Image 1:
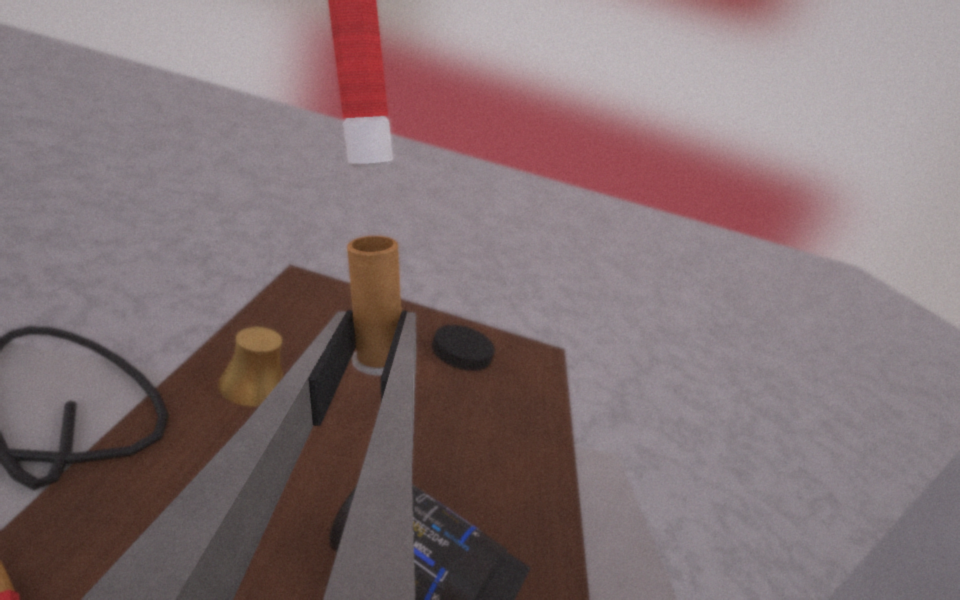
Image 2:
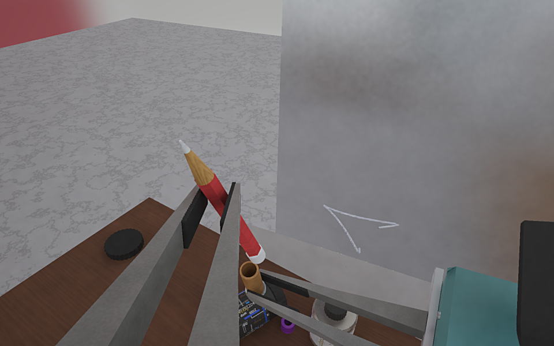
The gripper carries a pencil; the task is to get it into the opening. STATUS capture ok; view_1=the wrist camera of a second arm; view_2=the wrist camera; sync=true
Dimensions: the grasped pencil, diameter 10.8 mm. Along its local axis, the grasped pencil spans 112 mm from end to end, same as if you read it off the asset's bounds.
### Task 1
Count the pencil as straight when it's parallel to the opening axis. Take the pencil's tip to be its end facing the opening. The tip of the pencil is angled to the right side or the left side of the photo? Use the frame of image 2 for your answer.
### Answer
It is angled to the right side.
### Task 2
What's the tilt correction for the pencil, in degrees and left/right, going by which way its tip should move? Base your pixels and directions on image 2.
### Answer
9° left
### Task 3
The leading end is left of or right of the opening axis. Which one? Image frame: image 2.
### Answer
right
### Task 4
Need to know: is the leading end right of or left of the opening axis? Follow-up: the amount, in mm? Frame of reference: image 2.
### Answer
9 mm right
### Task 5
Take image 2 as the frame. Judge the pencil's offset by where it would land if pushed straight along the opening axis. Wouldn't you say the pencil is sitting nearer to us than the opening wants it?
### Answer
Yes
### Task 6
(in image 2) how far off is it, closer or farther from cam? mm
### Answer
closer, 5 mm
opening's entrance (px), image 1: (372, 244)
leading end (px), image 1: (371, 165)
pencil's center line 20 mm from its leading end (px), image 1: (360, 77)
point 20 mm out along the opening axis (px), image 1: (367, 172)
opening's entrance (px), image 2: (248, 269)
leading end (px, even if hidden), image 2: (258, 256)
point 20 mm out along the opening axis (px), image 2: (244, 257)
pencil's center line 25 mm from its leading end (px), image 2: (246, 239)
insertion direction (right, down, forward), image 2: [0.08, 0.64, 0.76]
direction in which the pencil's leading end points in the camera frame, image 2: [0.24, 0.62, 0.75]
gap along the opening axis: 24 mm
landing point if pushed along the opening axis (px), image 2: (262, 271)
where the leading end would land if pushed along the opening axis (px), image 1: (377, 257)
